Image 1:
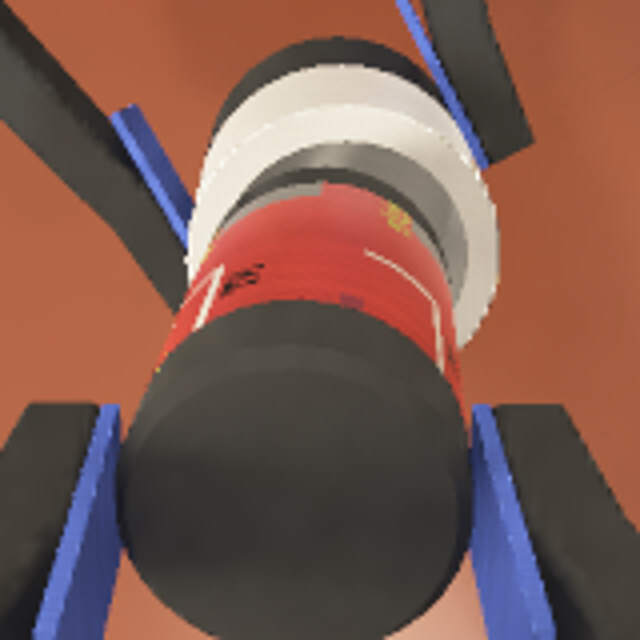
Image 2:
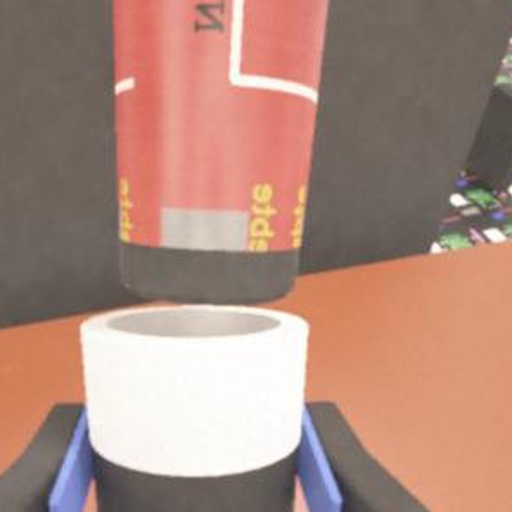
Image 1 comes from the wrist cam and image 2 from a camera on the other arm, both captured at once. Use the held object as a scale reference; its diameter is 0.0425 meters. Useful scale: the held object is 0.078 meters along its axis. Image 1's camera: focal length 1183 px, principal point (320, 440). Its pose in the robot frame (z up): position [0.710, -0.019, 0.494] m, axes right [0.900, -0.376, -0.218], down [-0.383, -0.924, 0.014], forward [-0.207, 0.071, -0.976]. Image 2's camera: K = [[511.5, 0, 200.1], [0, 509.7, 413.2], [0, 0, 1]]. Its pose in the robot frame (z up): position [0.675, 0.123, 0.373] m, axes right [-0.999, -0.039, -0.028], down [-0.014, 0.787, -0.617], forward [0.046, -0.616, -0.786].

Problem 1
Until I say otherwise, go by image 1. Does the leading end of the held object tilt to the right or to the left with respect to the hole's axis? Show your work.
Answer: Leading end at (325, 284)
50 mm back along its center line: (307, 411)
If it were straight, that would be at (333, 426)
The difference has a component of 24.7 px to the left
At about 7.28 px/mm, that's 24.7 / 7.28 = 3.4 mm
Its tail end leans asin(3.4 / 50) = 4° that way, so its leading end points to the right
=> Right

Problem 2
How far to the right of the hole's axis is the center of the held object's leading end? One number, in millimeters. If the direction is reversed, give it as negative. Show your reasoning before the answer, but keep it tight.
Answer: Leading end at (325, 284), hole at (344, 263)
Gap along the axis ≈ 8.0 mm
Pushed straight in, it lands at (325, 267)
Its miss has a component of 19.4 px to the left
Scale that way ≈ 5.56 px/mm
Offset = 19.4 / 5.56 = 3.5 mm
=> -3.5

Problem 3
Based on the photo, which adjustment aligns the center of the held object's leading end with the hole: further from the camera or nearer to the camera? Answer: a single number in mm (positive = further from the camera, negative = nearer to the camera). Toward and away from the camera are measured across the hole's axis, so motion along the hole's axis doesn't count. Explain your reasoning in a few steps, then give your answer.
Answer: Image 1: leading end at (325, 284), hole at (344, 263)
Image 2: leading end at (207, 289), hole at (194, 321)
Let g be the gap along the axis, d the offset away from image 1's camera, and s the offset to the right in image 1
s ≈ -3.5 mm
In image 1 it looks 3.3 mm out along the axis: 0.37 g + 0.93 d + 0.02 s = 3.3
In image 2 it looks 7.7 mm out along the axis: 0.99 g + 0.15 d + 0.07 s = 7.7
Solving: g = 8.0 mm, d = 0.5 mm
=> -0.5

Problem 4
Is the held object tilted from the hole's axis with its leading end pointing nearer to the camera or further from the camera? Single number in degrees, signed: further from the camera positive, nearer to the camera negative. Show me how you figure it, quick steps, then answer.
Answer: If it were straight, the held object would be seen about 23° from end-on
It's seen about 20° from end-on
Its tail end leans 23 - 20 = 3° nearer to the camera, so its leading end points further from the camera
=> 3
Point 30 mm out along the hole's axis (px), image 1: (350, 334)
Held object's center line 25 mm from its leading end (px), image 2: (212, 179)
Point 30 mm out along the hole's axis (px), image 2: (193, 194)
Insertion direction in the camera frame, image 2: [0.00, 0.94, 0.34]
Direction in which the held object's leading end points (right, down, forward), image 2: [-0.04, 0.91, 0.41]
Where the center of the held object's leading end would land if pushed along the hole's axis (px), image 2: (207, 322)
